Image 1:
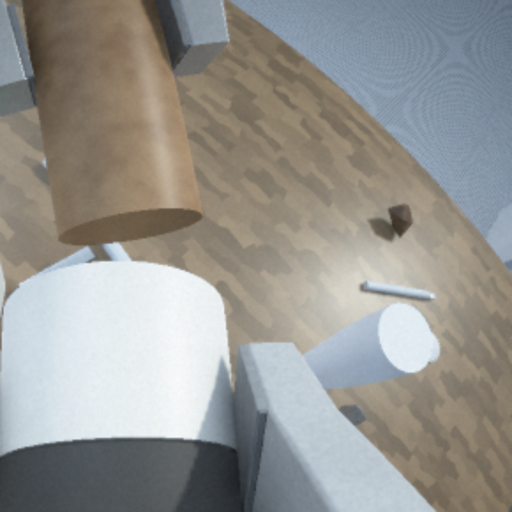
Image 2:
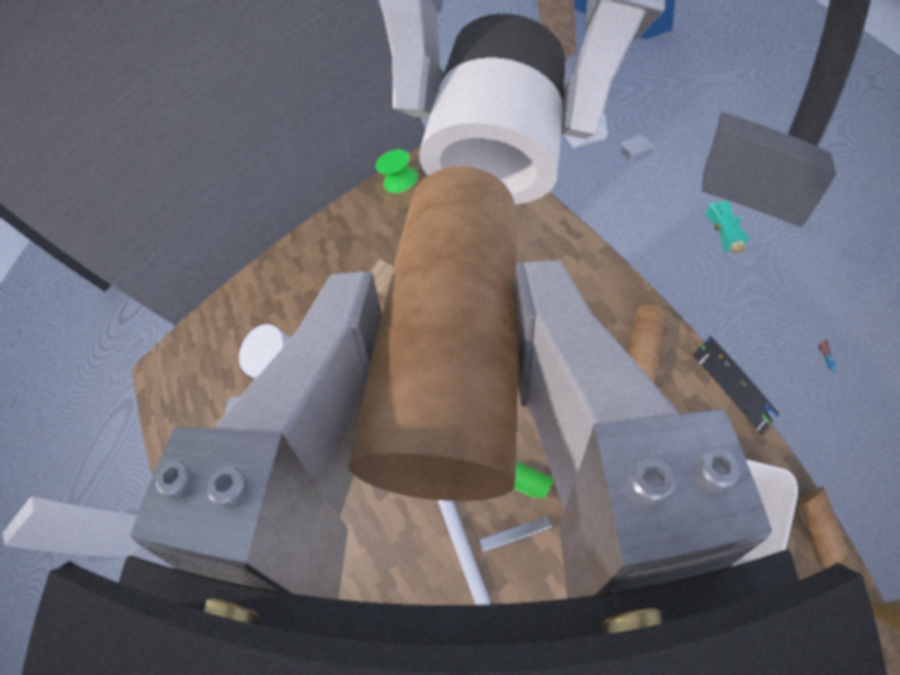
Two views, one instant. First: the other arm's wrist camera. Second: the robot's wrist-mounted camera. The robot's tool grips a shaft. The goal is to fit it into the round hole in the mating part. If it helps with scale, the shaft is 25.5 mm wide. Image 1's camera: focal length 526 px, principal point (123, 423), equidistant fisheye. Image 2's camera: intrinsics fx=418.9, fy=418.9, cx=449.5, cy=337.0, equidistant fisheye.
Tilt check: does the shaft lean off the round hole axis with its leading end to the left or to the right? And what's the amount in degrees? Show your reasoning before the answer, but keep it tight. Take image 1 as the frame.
Leading end at (130, 228)
30 mm back along its center line: (103, 79)
If it were straight, that would be at (124, 113)
The difference has a component of 20.0 px to the left
At about 5.17 px/mm, that's 20.0 / 5.17 = 3.9 mm
Its rear end leans asin(3.9 / 30) = 7° that way, so its leading end points to the right
Answer: right, 7°
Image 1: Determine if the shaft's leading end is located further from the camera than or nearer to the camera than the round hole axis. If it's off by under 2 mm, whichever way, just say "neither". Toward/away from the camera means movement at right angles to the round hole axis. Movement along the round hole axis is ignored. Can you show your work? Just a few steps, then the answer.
Image 1: leading end at (130, 228), round hole at (113, 317)
Image 2: leading end at (463, 210), round hole at (487, 168)
Let g be the gap along the axis, d the offset away from image 1's camera, and s the offset to the right in image 1
s ≈ 3.5 mm
In image 1 it looks 15.7 mm out along the axis: 0.91 g - 0.42 d + 0.01 s = 15.7
In image 2 it looks 11.1 mm out along the axis: 0.82 g + 0.57 d + 0.08 s = 11.1
Solving: g = 15.6 mm, d = -3.5 mm
Answer: nearer
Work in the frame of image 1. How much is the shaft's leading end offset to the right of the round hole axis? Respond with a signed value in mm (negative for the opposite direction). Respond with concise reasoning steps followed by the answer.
Leading end at (130, 228), round hole at (113, 317)
Gap along the axis ≈ 15.7 mm
Pushed straight in, it lands at (134, 307)
Its miss has a component of 21.0 px to the right
Scale that way ≈ 6.07 px/mm
Offset = 21.0 / 6.07 = 3.5 mm
Answer: 3.5
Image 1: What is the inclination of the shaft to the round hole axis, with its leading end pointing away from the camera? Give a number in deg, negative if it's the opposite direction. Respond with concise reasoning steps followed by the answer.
Leading end at (130, 228)
30 mm back along its center line: (103, 79)
If it were straight, that would be at (124, 113)
The difference has a component of 42.8 px nearer to the camera
At about 3.66 px/mm, that's 42.8 / 3.66 = 11.7 mm
Its rear end leans asin(11.7 / 30) = 23° that way, so its leading end points further from the camera
Answer: 23
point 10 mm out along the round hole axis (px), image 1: (112, 266)
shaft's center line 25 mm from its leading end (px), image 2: (454, 285)
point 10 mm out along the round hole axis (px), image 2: (481, 199)
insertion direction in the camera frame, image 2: [0.19, -0.96, 0.20]
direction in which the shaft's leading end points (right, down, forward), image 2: [0.09, -0.81, 0.58]
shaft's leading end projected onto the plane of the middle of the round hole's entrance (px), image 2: (473, 159)
